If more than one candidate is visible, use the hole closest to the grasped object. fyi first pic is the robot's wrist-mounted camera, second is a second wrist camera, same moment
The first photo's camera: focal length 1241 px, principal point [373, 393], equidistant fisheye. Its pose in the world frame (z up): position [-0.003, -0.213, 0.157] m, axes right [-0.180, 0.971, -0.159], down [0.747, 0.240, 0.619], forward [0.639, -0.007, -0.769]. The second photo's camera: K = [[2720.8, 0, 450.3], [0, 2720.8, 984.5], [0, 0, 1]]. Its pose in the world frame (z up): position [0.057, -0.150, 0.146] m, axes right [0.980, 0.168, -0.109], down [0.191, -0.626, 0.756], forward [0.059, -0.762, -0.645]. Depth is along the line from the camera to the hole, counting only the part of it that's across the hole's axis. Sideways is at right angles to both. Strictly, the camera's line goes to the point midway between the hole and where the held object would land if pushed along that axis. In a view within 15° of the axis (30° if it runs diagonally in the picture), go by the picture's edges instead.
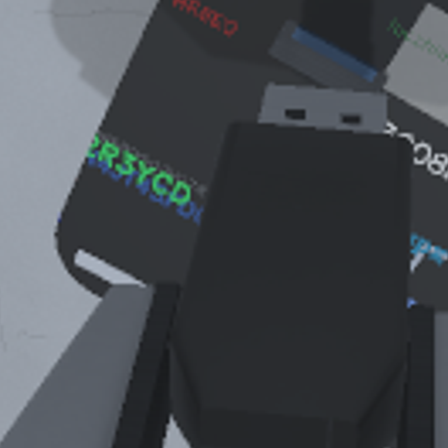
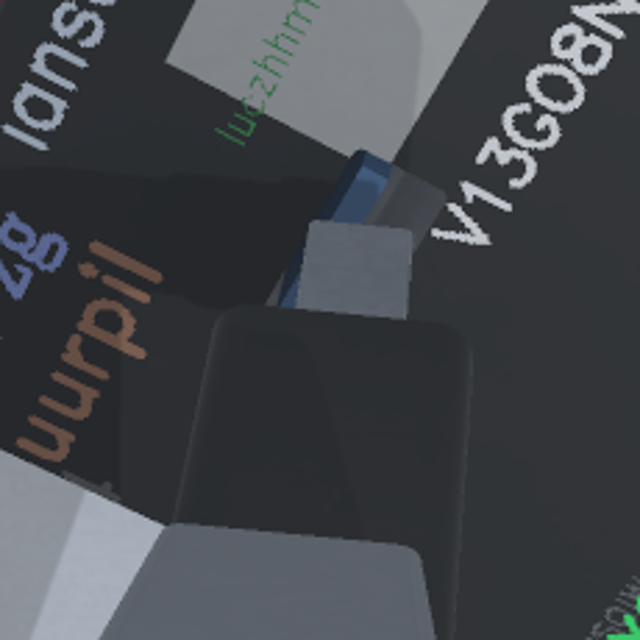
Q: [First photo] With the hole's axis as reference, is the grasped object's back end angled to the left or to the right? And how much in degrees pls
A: right, 8°

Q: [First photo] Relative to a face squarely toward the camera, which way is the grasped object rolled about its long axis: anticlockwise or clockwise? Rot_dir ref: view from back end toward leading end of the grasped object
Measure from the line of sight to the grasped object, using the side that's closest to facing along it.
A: anticlockwise

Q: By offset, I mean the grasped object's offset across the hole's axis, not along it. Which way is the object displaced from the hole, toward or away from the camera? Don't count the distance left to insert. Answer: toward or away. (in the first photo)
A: away

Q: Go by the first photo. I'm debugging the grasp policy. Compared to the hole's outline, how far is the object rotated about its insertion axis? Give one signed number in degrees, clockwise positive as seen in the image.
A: -23°

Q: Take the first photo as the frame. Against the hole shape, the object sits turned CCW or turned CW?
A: CCW

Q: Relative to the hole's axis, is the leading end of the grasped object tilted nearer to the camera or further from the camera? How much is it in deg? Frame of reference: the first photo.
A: nearer, 1°
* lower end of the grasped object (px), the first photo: [326, 107]
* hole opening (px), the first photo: [328, 64]
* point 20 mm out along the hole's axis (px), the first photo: [287, 153]
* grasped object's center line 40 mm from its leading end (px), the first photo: [287, 379]
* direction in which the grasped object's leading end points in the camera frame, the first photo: [0.04, -0.68, 0.73]
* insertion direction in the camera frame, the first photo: [0.16, -0.62, 0.77]
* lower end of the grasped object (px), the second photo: [353, 346]
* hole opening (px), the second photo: [344, 268]
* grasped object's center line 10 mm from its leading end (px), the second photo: [337, 467]
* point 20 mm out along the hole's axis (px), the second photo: [280, 549]
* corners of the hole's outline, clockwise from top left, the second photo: [357, 146], [450, 194], [333, 381], [245, 338]
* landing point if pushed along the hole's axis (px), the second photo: [374, 250]
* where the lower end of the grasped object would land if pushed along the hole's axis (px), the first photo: [339, 77]

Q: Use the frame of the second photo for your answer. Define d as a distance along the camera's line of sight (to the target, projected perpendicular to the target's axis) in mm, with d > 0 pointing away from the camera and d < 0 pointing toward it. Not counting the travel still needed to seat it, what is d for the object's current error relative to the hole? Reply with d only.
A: -1.4

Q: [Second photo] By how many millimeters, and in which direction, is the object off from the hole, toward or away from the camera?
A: 1.4 mm toward the camera
